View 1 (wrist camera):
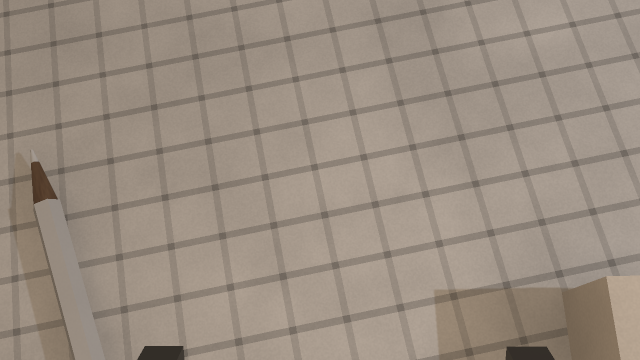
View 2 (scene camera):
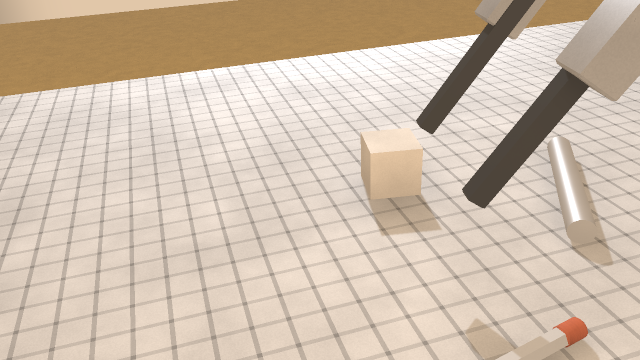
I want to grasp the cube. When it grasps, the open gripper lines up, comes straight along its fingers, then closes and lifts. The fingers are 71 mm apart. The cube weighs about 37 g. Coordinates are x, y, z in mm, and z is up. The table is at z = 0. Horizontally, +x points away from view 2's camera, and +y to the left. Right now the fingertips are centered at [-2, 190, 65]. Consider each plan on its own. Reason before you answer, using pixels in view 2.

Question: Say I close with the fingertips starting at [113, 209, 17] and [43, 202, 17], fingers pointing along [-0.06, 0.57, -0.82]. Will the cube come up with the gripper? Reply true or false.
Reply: Open fingertips: [381, 148] and [404, 197]
Their height above the table: 17 mm
Way in: clear.
The fingers overlap it by 25 mm from their tips.
Width at the pads: 34 mm
Once gripped, the pads press on it head-on.
Weight: about 37 g
Center of mass: [390, 162]
The pads can hold that.
Answer: true

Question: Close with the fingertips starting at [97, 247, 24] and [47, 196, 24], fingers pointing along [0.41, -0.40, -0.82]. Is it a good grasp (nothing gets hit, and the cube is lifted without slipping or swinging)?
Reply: Open fingertips: [329, 150] and [413, 182]
Their height above the table: 24 mm
Way in: clear.
The fingers overlap it by 8 mm from their tips.
They meet a corner or a slope.
That's too steep for friction to hold.
Answer: No.
